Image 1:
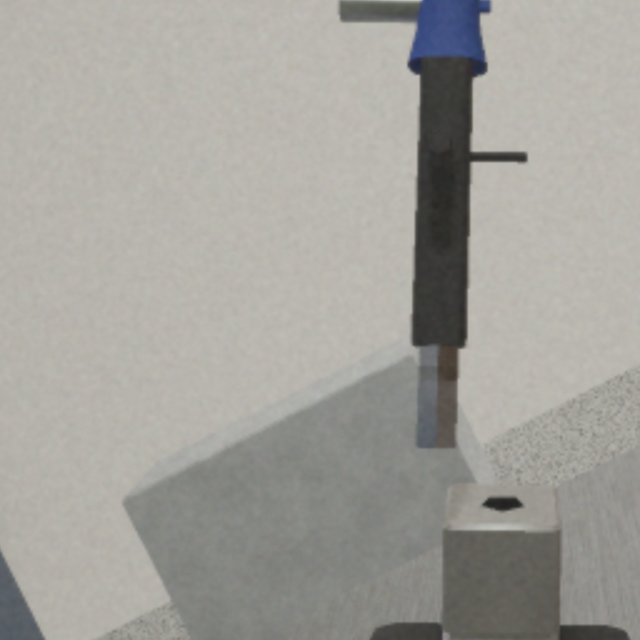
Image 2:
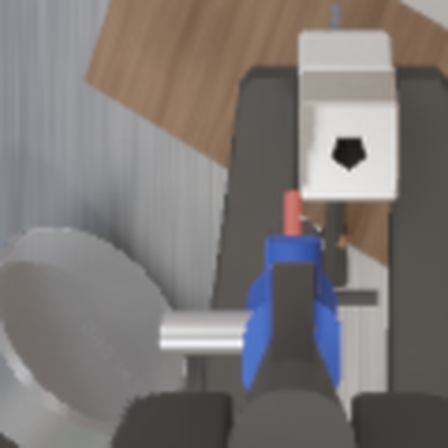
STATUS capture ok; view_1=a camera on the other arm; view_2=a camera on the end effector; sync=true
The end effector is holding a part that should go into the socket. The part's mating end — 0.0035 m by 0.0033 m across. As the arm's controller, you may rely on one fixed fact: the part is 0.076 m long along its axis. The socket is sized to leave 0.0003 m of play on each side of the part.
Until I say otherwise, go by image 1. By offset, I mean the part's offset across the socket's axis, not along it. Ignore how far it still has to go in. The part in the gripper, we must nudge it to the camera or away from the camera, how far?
Away from the camera, 6.8 mm.

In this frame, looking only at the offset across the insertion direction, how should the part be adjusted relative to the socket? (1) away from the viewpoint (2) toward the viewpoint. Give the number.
1

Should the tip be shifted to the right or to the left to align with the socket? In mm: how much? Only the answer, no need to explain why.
right, 6.0 mm

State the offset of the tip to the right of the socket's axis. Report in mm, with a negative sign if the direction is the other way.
-6.0

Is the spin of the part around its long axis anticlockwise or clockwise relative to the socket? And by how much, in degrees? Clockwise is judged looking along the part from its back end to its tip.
Can't tell exactly from this view: somewhere between 17° clockwise and 11° anticlockwise. A closer look or another angle would help.

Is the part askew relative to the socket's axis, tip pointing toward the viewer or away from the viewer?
toward

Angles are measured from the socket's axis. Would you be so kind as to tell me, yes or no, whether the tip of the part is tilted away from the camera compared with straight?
No

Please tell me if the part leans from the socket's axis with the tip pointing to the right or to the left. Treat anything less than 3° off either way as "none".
none
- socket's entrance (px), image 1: [502, 503]
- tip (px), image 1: [436, 447]
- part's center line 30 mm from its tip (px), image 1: [446, 110]
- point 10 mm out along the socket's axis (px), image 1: [504, 396]
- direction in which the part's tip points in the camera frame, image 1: [-0.01, 0.97, -0.26]
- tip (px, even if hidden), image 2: [292, 248]
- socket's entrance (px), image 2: [348, 152]
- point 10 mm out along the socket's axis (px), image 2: [351, 192]
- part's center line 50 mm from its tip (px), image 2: [292, 361]
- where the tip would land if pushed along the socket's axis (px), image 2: [292, 216]
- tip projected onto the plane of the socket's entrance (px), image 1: [435, 532]

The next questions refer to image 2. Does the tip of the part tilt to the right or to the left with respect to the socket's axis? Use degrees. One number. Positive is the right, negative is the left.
-1
